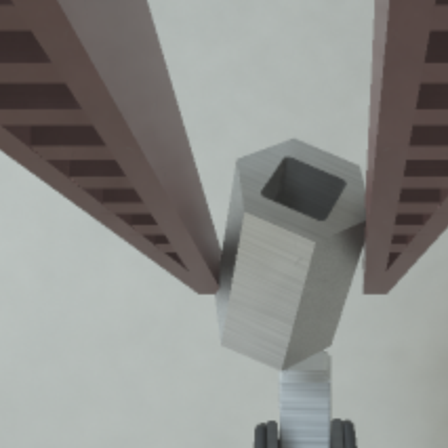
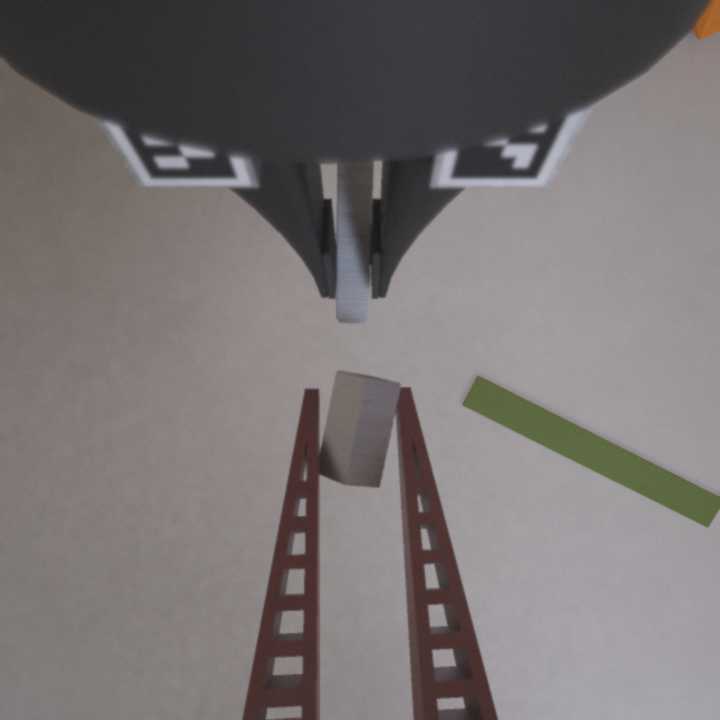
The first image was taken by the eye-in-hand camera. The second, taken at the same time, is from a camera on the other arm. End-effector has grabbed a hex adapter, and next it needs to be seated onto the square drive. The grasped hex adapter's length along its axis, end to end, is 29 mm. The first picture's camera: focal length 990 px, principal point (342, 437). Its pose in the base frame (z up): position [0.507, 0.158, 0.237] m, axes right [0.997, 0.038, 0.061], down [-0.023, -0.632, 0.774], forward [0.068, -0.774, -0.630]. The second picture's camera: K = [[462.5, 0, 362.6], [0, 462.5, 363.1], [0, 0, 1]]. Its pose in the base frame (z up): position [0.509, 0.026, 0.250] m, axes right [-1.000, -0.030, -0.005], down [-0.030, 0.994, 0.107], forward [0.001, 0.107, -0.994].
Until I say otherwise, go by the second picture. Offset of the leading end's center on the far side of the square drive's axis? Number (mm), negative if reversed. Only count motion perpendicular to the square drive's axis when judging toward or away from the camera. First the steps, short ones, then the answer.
The second picture: leading end at (370, 376), square drive at (352, 320)
The first picture: leading end at (272, 321), square drive at (305, 360)
Let g be the gap along the axis, d the offset away from the second picture's camera, and s the offset to the right in the second picture
s ≈ 5.7 mm
In the second picture it looks 15.8 mm out along the axis: 0.97 g - 0.25 d + 0.01 s = 15.8
In the first picture it looks 6.4 mm out along the axis: 0.84 g + 0.54 d - 0.02 s = 6.4
Solving: g = 13.8 mm, d = -9.4 mm
Answer: -9.4
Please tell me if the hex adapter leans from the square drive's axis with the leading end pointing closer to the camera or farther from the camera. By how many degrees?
19 degrees farther
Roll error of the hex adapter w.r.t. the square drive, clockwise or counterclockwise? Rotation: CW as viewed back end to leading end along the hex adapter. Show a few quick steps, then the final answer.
Across its leading end, its midline runs from (338, 370) to (399, 382)
Matched to the square drive, that would run from (336, 369) to (403, 383)
So it's rolled about 20° clockwise
Answer: Clockwise
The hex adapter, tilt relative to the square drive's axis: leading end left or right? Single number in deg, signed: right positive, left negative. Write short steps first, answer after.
Leading end at (370, 376)
20 mm back along its center line: (356, 444)
If it were straight, that would be at (367, 438)
The difference has a component of 11.6 px left
At about 3.4 px/mm, that's 11.6 / 3.4 = 3.4 mm
Its back end leans asin(3.4 / 20) = 10° that way, so its leading end points right
Answer: 10
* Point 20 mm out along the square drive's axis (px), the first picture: (305, 260)
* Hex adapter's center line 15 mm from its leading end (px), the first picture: (287, 258)
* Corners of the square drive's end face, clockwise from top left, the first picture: (284, 349), (326, 349), (327, 372), (283, 372)
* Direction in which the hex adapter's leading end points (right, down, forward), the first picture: [-0.21, 0.55, 0.81]
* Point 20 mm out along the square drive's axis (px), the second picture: (350, 383)
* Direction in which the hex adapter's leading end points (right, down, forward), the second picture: [0.20, -0.98, -0.01]
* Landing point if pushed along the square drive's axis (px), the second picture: (371, 329)
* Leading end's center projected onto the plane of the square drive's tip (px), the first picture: (274, 391)
